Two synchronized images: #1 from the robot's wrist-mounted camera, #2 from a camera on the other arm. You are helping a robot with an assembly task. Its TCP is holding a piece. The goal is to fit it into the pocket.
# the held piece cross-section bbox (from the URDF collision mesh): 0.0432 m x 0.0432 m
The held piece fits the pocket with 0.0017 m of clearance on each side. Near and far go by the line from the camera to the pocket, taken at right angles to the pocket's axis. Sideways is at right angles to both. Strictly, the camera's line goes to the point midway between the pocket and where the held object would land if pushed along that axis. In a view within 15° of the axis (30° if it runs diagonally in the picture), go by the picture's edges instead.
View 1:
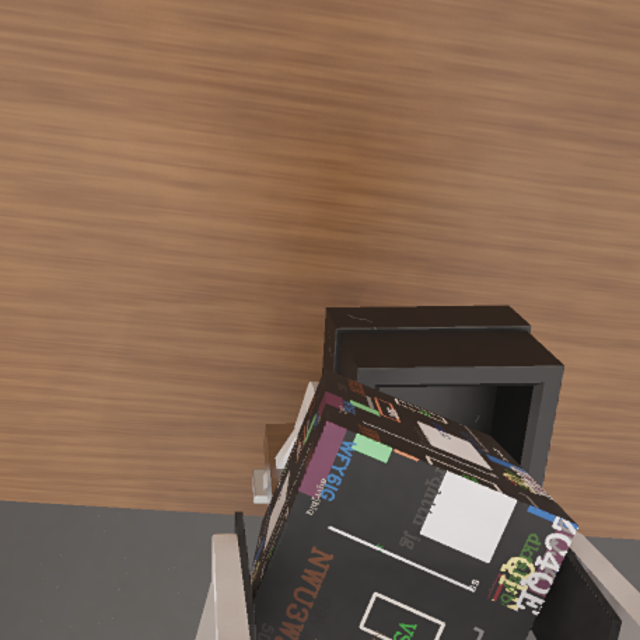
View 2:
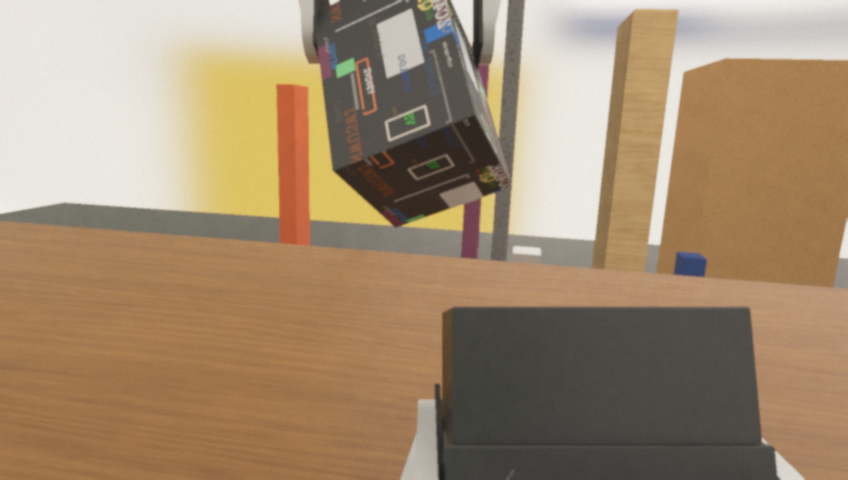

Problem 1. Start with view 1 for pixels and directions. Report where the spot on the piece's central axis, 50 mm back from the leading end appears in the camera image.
(391,554)
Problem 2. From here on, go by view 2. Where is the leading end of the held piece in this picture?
(429,179)
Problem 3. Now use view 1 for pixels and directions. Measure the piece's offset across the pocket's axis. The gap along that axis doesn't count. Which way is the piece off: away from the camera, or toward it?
toward
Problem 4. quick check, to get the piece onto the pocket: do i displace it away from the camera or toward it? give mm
away from the camera, 33 mm
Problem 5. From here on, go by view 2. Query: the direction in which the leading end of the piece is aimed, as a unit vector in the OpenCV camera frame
[0.17, 0.88, -0.44]
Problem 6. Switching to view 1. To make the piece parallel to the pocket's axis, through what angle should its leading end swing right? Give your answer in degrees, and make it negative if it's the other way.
-1
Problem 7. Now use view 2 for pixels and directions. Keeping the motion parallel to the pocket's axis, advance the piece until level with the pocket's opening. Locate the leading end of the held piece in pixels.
(429,311)
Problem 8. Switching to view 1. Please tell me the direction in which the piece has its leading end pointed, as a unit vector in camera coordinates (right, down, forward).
[0.18, -0.05, 0.98]
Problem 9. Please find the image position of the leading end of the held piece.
(373,479)
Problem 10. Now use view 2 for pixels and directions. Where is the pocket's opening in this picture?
(562,309)
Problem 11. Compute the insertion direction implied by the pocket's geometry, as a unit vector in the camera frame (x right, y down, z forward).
[0.00, 0.99, -0.15]
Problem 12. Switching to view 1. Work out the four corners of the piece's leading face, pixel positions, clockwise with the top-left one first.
(324,368), (491,436), (422,592), (262,521)
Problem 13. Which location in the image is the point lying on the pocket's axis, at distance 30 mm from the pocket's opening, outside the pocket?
(486,516)
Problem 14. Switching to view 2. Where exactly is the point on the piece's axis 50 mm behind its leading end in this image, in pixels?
(404,60)
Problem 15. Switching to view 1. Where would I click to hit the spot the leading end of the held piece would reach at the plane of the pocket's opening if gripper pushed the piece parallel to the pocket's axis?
(342,403)
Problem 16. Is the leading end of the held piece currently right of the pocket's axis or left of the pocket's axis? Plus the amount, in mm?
left, 22 mm
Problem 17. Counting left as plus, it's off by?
22 mm
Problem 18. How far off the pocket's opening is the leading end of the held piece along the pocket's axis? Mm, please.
40 mm
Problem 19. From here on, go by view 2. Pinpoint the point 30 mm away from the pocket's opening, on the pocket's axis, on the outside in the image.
(558,197)
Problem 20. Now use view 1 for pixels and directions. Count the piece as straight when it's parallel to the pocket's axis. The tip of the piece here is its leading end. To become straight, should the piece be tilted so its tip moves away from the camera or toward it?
It should be tilted so its tip moves toward the camera.
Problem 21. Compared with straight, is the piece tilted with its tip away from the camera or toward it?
It's tilted with its tip away from the camera.
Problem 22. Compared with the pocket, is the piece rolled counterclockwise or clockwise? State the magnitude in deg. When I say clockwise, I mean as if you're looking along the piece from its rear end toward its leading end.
clockwise, 20°
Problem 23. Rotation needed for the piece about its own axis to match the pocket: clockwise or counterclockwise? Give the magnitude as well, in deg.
counterclockwise, 20°
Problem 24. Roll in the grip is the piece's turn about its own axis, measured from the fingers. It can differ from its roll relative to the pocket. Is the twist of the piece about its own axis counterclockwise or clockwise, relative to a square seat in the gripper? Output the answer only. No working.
clockwise
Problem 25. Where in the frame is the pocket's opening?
(450,456)
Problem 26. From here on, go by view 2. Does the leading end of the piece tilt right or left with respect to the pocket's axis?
right
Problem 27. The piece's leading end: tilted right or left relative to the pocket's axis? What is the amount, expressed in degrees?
right, 12°
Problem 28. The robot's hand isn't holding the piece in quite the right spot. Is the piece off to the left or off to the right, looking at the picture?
It's off to the left.
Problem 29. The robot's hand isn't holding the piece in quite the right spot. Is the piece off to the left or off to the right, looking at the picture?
It's off to the left.
